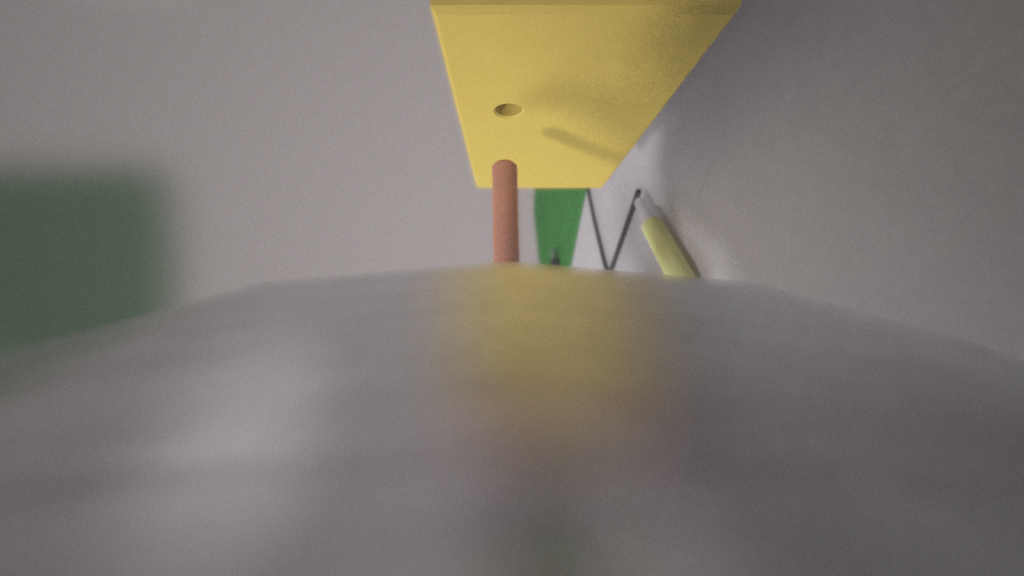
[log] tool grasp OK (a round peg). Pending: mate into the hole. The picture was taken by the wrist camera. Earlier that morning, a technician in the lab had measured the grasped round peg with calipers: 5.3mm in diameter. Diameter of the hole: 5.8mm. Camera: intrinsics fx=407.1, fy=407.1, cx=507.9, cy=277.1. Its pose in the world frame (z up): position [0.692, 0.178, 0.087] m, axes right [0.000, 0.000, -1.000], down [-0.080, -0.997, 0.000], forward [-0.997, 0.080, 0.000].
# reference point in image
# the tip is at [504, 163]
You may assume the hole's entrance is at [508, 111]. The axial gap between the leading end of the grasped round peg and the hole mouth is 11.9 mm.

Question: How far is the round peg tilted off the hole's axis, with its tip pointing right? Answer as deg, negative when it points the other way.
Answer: -1
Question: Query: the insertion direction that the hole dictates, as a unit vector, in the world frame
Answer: [0.00, 1.00, 0.00]
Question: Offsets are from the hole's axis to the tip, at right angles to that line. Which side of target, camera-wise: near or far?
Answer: Near.
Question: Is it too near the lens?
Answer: Yes
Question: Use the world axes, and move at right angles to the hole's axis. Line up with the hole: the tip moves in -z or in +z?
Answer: -z
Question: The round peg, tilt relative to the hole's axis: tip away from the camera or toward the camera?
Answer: away
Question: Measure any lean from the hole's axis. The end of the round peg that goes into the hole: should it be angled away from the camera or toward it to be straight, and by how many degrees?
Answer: Toward the camera, 5°
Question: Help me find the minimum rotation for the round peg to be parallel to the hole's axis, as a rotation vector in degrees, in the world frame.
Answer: [-1, 0, -5]
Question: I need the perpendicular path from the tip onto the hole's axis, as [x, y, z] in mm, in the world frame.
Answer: [-0.8, 0.0, -0.9]
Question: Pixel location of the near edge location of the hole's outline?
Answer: [508, 104]
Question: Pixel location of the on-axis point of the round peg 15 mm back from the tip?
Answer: [505, 232]
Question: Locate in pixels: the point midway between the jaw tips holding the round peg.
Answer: [508, 352]
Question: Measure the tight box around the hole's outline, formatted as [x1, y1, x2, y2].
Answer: [495, 104, 522, 117]
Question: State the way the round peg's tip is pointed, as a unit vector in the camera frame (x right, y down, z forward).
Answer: [-0.02, -0.99, 0.16]
